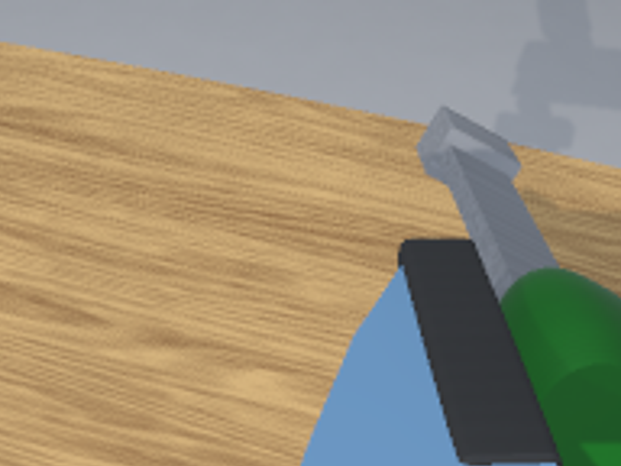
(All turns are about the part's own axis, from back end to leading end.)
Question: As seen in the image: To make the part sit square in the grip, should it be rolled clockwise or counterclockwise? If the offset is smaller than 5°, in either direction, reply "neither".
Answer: counterclockwise
